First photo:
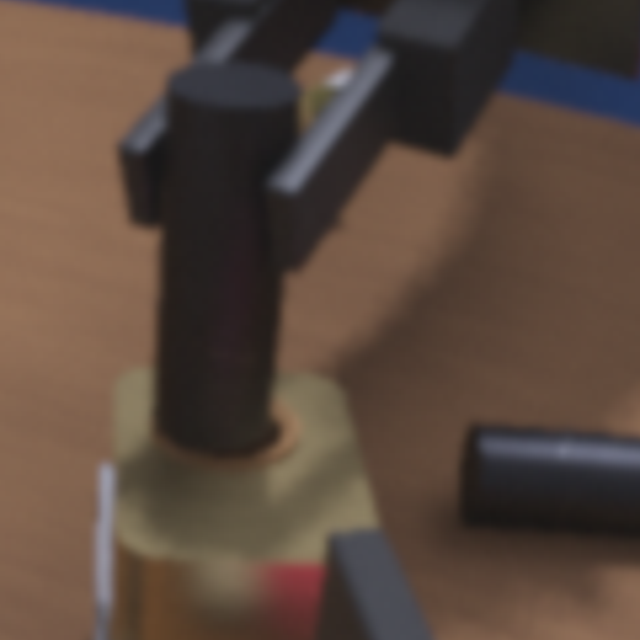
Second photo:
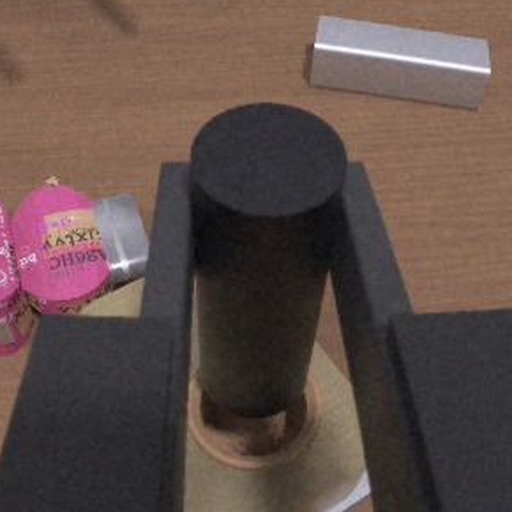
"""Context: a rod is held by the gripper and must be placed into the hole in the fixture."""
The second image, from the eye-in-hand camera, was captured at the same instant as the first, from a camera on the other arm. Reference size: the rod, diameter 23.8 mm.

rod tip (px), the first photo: (210, 416)
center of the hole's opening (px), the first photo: (224, 418)
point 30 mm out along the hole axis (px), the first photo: (237, 283)
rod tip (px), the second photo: (253, 370)
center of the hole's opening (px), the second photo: (253, 403)
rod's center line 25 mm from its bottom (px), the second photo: (258, 310)
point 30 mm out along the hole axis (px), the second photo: (260, 340)
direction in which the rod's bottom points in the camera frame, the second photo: [0.00, 0.73, 0.69]
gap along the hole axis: 4 mm
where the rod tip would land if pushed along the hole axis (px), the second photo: (253, 377)
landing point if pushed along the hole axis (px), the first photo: (209, 432)

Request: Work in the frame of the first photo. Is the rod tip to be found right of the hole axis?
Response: no

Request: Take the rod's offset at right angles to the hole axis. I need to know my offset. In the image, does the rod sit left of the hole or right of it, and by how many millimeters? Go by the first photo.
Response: Left of it, 3 mm

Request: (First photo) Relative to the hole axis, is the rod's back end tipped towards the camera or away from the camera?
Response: towards

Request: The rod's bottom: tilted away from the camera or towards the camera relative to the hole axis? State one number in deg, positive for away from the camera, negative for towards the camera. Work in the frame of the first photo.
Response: 2

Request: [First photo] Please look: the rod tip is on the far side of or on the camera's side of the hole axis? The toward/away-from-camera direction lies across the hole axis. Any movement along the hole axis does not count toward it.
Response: camera's side

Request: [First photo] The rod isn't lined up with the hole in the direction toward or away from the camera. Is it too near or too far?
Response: Too near

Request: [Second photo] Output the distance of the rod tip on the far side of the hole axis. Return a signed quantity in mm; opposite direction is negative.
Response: 6
